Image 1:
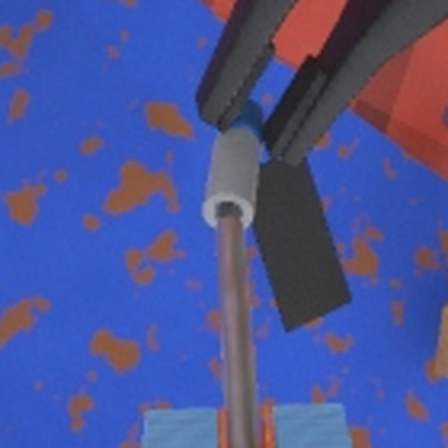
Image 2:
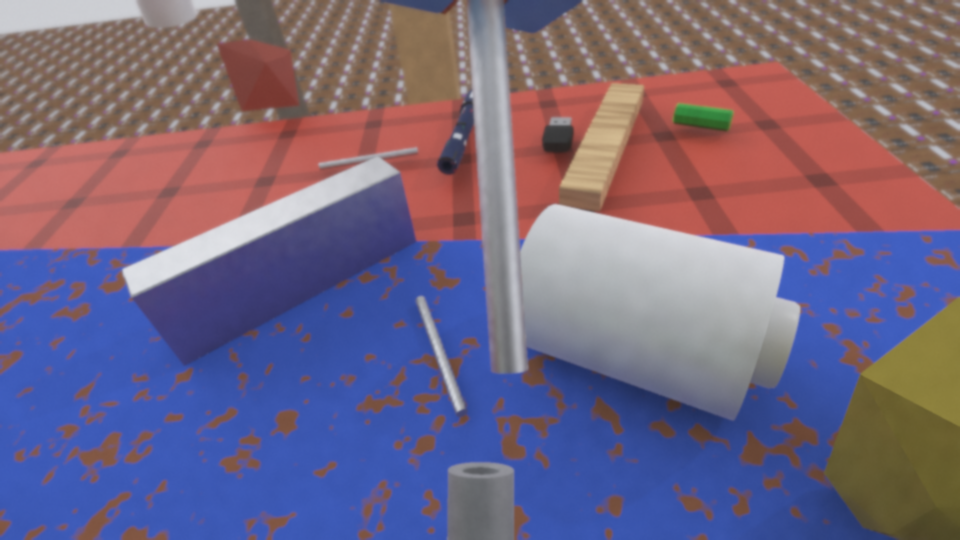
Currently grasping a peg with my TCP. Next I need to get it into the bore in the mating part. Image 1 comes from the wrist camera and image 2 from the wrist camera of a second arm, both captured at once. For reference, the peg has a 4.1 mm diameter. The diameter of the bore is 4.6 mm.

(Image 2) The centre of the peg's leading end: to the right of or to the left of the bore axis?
right
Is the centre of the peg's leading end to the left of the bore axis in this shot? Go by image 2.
no
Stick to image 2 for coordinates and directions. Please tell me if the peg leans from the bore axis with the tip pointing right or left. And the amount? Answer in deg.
4° right
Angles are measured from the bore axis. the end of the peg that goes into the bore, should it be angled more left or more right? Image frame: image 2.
left
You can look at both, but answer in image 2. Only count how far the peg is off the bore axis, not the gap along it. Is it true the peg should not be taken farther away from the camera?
No
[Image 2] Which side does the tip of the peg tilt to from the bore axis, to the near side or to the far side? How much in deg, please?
9° to the far side
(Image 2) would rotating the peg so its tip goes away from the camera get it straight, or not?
no
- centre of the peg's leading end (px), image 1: [229, 228]
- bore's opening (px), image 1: [228, 213]
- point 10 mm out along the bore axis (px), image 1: [221, 258]
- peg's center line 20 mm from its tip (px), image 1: [235, 324]
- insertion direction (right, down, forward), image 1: [0.09, -0.50, 0.86]
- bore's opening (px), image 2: [480, 469]
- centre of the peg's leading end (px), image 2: [509, 369]
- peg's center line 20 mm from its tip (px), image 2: [497, 190]
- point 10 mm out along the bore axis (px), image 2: [481, 387]
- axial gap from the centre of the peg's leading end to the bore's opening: 13 mm
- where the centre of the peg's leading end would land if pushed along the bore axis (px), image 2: [509, 487]
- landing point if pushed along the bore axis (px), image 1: [237, 171]
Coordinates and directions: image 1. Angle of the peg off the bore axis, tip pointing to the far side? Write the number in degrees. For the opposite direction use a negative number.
6
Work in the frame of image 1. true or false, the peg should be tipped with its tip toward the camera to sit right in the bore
true
